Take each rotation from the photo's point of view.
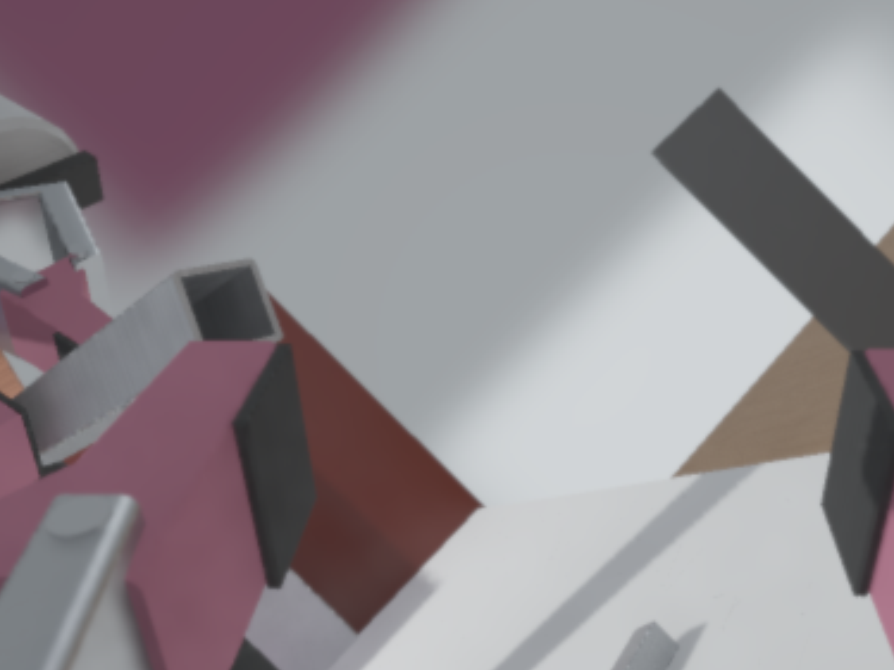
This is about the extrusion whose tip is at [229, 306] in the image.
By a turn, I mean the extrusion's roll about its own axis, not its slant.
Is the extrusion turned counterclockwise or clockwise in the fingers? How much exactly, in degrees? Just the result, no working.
clockwise, 18°
